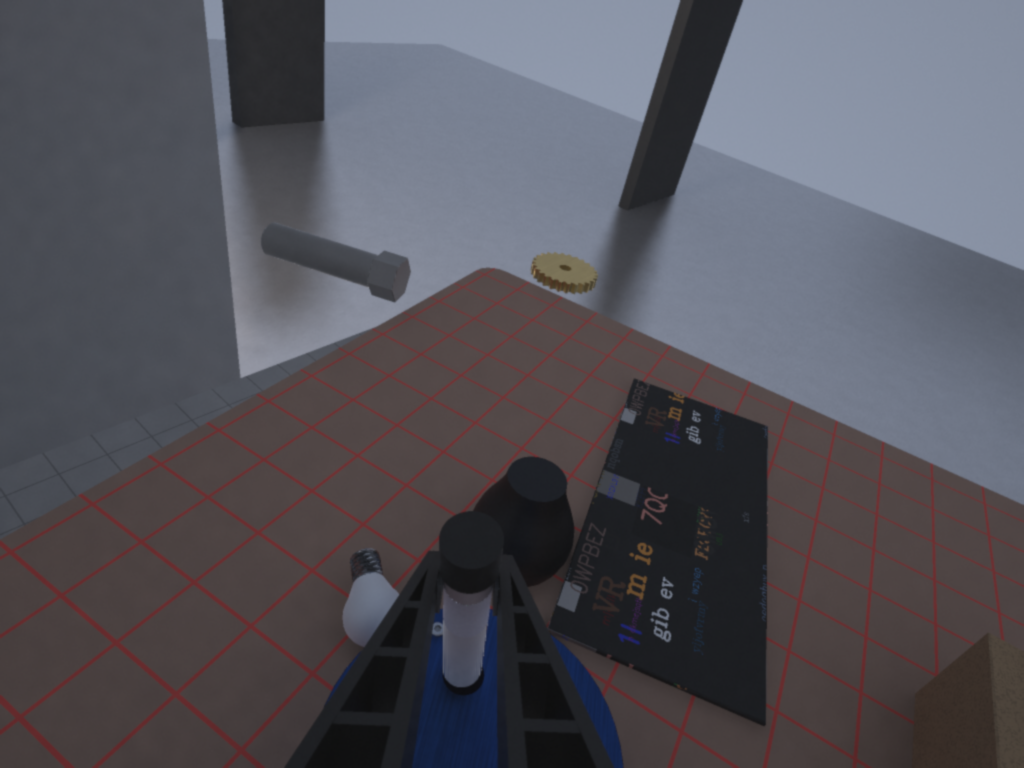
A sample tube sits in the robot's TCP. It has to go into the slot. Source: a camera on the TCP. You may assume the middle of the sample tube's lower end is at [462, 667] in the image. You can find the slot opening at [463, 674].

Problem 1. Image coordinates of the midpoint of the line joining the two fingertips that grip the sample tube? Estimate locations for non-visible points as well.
[469, 565]
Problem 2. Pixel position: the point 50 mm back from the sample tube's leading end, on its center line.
[467, 592]
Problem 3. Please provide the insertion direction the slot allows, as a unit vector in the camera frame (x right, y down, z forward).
[-0.19, 0.78, 0.59]
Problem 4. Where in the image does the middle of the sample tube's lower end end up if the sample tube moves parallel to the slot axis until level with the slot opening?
[460, 673]
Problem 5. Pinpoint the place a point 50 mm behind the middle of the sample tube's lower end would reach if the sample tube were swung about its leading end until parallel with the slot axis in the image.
[488, 568]
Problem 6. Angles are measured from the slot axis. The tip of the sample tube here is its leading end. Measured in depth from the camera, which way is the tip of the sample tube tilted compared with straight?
Away from the camera
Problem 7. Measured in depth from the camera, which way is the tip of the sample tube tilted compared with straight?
Away from the camera
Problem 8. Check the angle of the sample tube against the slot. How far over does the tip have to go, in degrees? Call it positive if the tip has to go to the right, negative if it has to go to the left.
-4°
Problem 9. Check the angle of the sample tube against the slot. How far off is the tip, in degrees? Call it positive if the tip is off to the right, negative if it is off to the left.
+4°
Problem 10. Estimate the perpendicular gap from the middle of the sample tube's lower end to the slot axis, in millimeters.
0.9 mm
